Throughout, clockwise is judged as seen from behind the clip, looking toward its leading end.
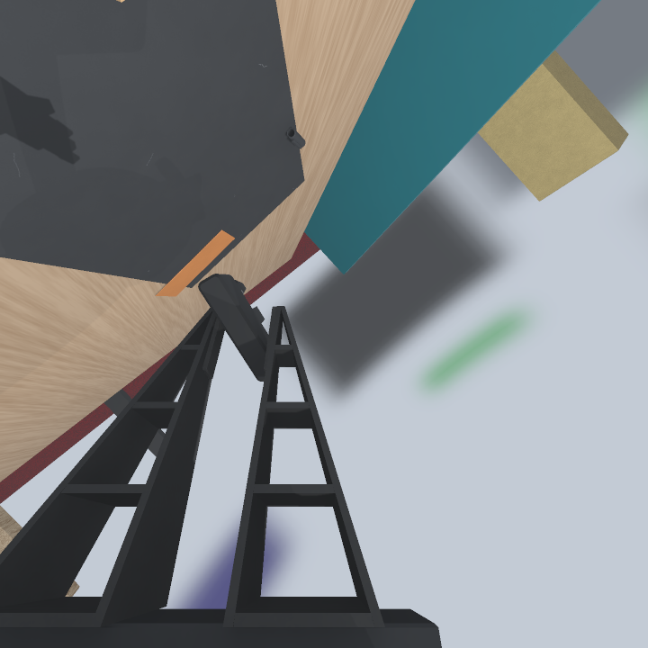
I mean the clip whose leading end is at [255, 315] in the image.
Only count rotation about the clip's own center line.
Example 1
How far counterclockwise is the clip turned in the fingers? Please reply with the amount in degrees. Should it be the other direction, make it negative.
+30

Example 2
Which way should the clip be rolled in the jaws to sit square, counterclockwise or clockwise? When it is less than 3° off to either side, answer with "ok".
clockwise
